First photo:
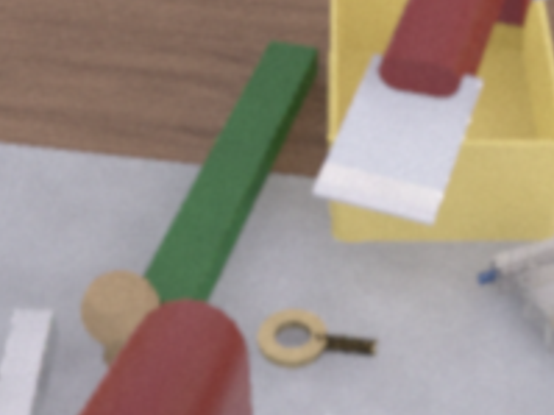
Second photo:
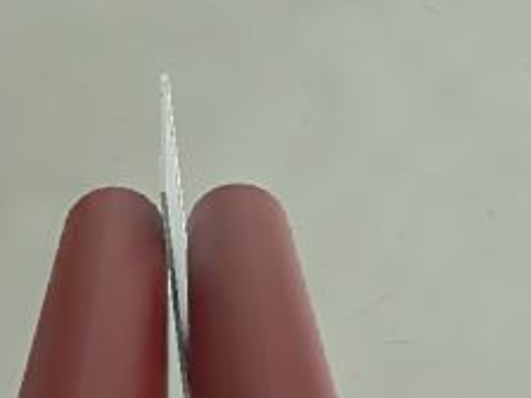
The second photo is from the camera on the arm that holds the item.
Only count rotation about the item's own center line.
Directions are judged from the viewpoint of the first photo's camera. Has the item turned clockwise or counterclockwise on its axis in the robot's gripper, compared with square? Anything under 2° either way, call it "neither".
clockwise
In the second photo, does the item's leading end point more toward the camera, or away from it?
away
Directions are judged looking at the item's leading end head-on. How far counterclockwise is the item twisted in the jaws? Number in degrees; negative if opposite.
-4
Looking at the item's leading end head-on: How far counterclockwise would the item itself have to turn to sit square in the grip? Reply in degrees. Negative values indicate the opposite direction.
4
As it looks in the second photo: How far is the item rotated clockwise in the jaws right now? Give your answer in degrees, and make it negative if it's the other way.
-4
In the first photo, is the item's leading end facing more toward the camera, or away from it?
toward
